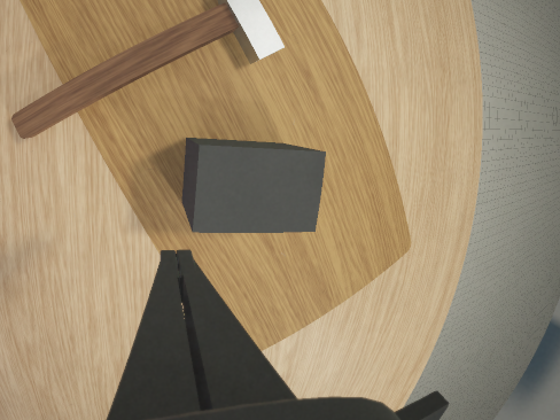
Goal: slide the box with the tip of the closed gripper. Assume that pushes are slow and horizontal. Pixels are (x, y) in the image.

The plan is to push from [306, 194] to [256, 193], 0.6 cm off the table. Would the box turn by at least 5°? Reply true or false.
true
